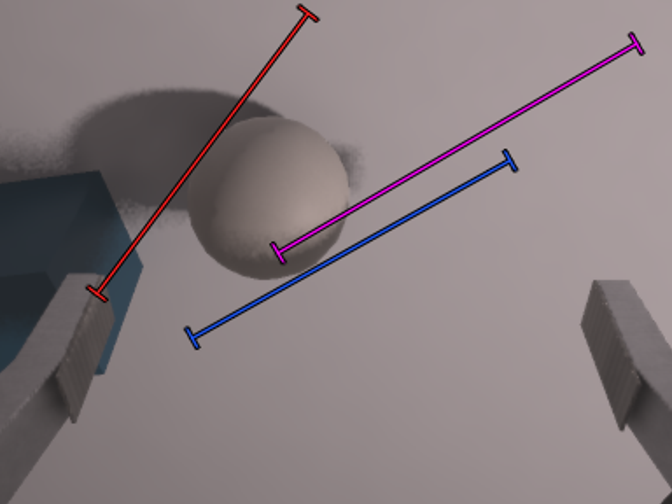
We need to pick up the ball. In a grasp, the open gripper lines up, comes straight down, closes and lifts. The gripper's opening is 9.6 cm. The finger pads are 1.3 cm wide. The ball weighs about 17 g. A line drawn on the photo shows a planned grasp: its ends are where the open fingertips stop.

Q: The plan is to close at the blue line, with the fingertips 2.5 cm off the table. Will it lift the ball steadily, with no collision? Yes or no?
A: No
